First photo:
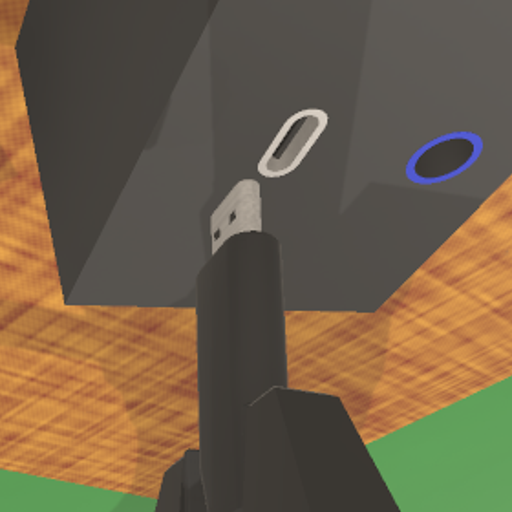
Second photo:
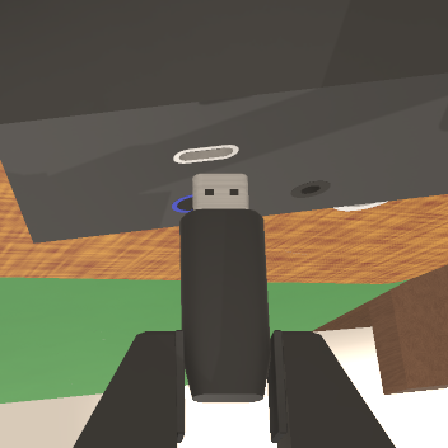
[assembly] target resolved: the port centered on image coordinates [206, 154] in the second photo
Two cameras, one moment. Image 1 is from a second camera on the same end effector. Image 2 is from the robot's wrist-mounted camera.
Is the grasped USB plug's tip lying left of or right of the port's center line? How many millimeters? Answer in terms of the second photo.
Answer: right, 2 mm

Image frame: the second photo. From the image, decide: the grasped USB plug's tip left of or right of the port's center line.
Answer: right

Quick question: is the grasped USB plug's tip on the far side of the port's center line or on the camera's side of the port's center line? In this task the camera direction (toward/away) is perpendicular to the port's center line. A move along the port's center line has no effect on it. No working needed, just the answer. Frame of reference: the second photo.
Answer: camera's side

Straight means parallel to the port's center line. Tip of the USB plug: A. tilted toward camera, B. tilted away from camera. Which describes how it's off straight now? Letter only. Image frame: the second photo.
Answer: B

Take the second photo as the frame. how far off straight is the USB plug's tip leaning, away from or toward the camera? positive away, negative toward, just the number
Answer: +10°

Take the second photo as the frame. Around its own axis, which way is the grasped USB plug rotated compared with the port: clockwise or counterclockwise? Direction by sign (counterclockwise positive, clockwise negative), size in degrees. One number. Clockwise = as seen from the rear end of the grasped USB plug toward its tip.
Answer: 0
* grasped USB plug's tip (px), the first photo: (234, 199)
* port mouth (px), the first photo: (291, 144)
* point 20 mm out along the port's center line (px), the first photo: (337, 299)
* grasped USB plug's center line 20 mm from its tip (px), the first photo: (241, 376)
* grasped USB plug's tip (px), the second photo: (219, 177)
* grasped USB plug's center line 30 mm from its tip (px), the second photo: (226, 366)
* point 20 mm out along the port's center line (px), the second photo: (223, 270)
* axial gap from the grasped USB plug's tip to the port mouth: 8 mm
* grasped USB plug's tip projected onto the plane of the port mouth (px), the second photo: (212, 126)
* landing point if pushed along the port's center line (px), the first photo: (217, 137)
